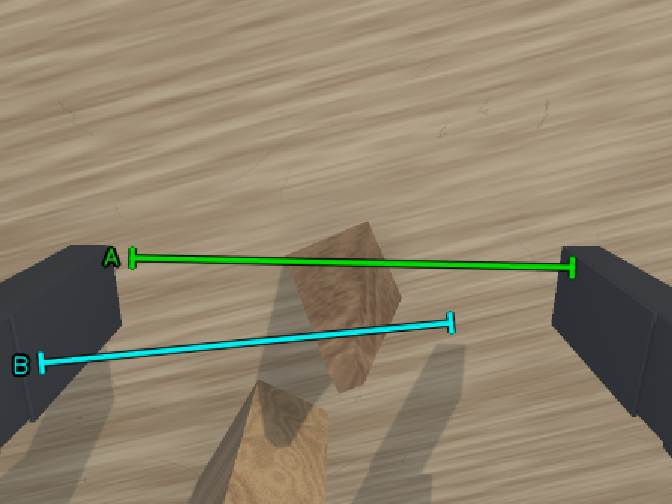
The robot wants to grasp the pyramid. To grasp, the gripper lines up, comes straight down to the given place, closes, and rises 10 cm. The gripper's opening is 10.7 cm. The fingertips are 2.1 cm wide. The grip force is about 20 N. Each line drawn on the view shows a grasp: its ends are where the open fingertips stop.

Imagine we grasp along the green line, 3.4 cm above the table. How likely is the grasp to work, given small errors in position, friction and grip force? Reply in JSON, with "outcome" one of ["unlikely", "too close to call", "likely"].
{"outcome": "unlikely"}
